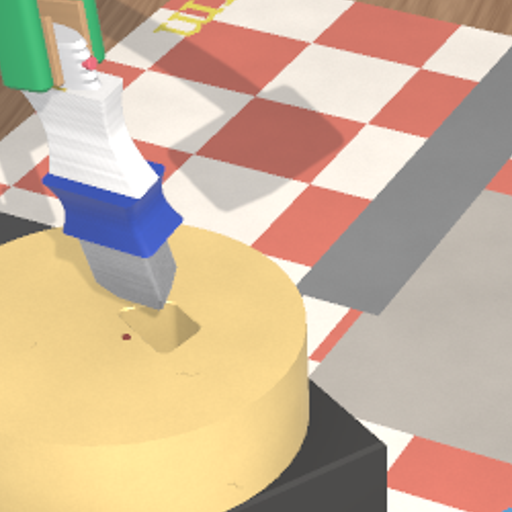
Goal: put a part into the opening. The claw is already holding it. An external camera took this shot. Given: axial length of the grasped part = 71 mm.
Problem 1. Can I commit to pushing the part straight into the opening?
Not yet. Tilt the part's back end 12° to the right and 7° further from the camera, pivoting on its leading end. Roll it 21° clockwise, as seen from its back end. Move the part 3 mm to the right and 5 mm nearer to the camera. Then slide it straight in.
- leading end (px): (148, 291)
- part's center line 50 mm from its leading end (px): (80, 114)
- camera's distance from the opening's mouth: 47.0 cm
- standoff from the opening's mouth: 6 mm
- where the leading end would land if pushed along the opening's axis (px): (150, 312)
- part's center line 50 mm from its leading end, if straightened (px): (129, 91)
